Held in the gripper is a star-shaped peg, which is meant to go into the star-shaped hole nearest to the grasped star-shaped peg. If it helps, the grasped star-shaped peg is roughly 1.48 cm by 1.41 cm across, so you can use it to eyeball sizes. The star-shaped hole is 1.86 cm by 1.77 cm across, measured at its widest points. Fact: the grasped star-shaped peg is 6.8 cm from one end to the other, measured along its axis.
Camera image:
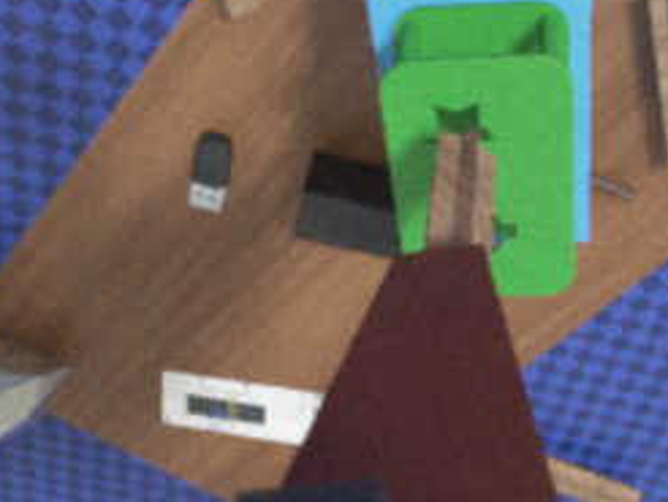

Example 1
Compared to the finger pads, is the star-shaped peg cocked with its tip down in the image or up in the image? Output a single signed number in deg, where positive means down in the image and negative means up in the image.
-10
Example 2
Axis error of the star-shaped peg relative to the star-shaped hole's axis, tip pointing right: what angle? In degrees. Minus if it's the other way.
0
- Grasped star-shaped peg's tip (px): (463, 151)
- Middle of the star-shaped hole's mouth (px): (458, 130)
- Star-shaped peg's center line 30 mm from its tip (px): (456, 231)
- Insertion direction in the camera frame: [0.06, -0.62, 0.78]
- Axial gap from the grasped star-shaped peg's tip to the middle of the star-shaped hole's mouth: 9.9 mm
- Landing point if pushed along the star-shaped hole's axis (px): (465, 128)
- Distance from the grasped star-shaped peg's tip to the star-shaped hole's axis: 1.8 mm
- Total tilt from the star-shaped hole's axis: 0 degrees
